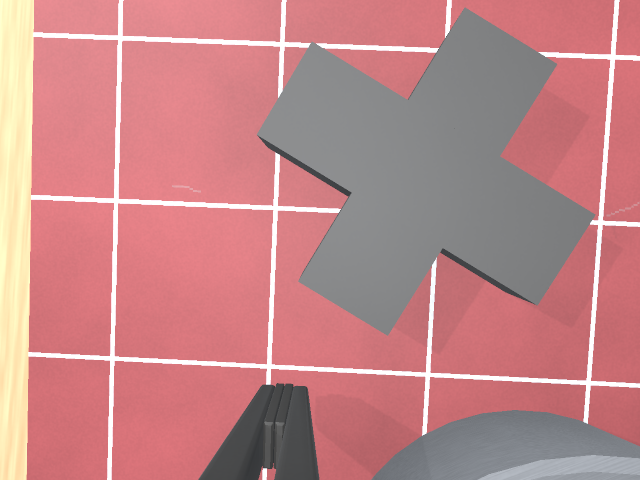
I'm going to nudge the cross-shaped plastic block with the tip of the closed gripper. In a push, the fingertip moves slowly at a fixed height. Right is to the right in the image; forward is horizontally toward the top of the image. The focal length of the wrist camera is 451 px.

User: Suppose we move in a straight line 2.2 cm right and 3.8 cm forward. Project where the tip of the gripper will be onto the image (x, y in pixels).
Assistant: (371, 255)

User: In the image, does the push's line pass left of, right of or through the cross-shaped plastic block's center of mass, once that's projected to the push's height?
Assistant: Through it

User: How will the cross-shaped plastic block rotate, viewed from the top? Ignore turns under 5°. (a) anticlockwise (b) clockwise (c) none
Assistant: c

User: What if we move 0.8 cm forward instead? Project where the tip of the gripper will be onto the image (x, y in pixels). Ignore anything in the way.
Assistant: (284, 370)

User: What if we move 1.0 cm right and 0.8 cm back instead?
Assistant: (323, 433)
